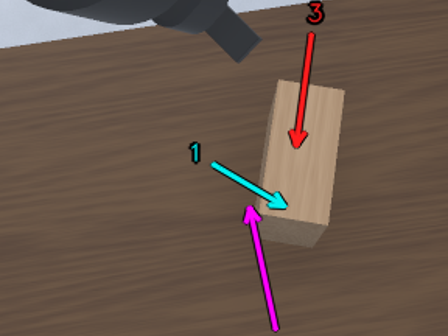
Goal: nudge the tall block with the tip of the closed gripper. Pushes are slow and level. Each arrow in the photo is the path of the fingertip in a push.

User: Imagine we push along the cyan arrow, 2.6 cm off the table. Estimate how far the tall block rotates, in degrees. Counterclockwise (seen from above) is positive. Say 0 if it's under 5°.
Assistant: 36
